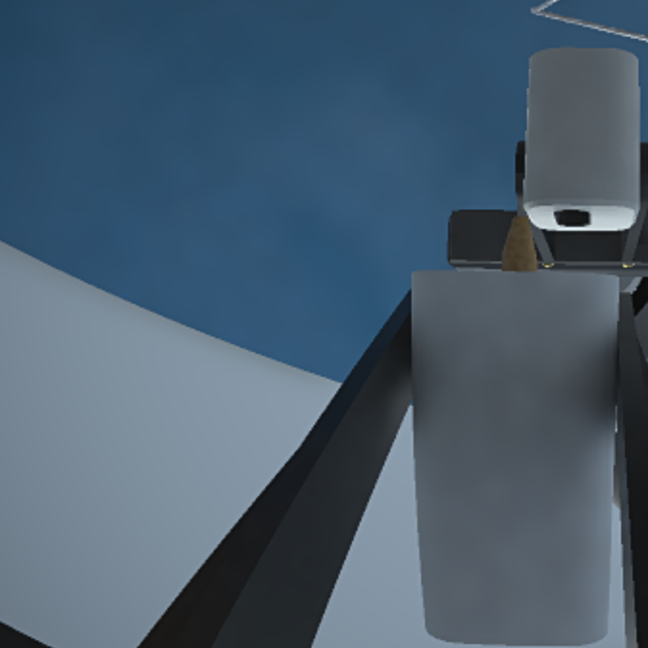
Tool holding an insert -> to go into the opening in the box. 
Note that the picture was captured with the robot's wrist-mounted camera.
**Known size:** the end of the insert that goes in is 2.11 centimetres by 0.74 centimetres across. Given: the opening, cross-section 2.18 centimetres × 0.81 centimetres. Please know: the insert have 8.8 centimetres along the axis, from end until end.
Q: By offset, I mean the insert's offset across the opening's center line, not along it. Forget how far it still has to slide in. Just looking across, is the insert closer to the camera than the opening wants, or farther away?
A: closer
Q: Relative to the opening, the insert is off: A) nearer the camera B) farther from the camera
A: A
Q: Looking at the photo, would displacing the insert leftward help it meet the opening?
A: No
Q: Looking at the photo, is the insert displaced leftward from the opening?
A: Yes
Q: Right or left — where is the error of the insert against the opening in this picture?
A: Left
